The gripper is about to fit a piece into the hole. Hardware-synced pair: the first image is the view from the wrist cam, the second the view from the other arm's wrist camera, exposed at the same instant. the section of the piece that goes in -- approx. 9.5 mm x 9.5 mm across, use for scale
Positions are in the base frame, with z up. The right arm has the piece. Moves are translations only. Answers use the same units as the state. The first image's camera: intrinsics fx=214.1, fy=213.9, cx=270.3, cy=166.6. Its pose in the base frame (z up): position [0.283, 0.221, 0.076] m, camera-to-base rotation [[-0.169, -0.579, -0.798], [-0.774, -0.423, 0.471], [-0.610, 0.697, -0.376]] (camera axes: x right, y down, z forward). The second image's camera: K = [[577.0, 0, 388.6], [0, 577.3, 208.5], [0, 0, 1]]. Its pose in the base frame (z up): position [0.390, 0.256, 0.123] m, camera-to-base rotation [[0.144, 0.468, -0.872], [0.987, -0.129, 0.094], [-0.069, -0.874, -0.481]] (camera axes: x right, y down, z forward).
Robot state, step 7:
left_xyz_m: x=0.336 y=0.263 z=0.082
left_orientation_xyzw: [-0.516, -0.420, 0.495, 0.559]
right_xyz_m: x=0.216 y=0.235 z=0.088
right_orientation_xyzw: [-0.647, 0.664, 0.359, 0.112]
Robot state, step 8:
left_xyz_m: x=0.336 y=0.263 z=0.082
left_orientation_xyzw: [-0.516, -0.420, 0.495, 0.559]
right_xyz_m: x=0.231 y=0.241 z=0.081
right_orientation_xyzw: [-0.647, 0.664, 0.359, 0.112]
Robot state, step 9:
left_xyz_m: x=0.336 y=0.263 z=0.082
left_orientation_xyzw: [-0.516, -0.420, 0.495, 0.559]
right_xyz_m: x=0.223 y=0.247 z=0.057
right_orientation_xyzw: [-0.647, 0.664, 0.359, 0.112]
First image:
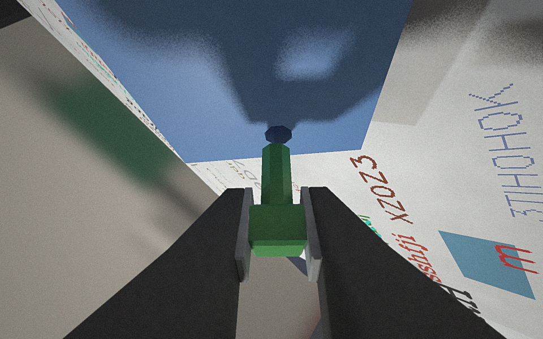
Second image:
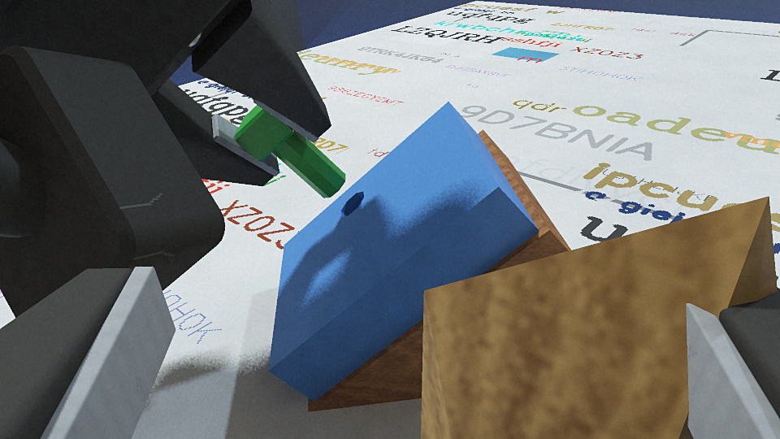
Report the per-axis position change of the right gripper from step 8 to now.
x=-0.008 y=0.006 z=-0.024
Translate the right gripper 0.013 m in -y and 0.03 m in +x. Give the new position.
x=0.253 y=0.234 z=0.057
